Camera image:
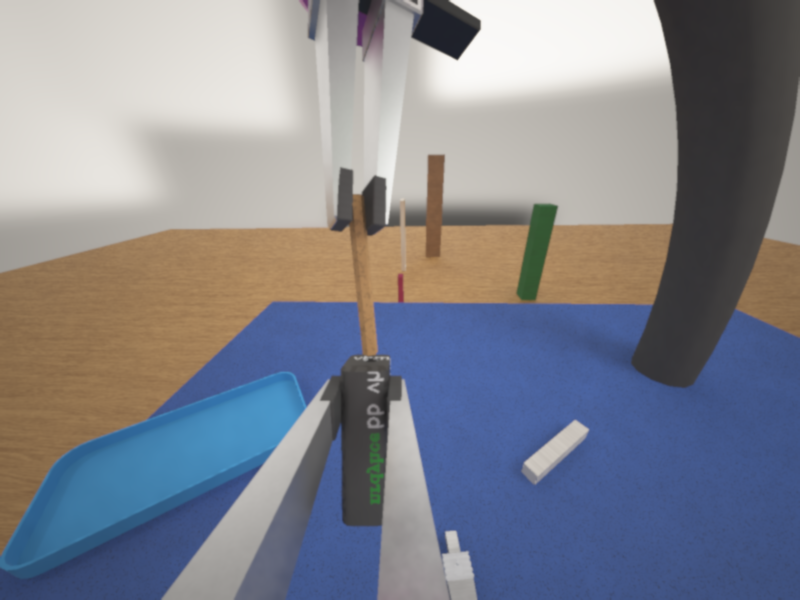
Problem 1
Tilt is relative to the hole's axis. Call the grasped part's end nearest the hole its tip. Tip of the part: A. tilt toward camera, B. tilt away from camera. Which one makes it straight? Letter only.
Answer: A
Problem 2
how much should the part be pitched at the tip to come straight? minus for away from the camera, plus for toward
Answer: +9.0°
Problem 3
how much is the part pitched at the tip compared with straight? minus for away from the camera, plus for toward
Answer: -9.0°
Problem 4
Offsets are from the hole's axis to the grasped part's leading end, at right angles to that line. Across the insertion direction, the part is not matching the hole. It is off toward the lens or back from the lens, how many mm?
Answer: Toward the lens, 3.5 mm.
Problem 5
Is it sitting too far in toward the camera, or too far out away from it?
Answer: Too far in toward the camera
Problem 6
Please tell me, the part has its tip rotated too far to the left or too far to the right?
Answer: Too far to the right.
